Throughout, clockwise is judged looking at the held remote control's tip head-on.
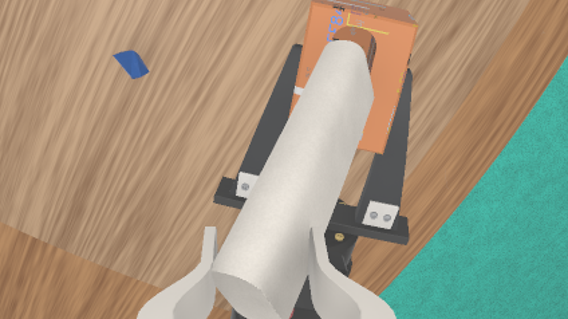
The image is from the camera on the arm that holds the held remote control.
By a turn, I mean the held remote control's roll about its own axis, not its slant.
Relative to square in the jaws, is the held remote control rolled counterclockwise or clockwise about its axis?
Clockwise
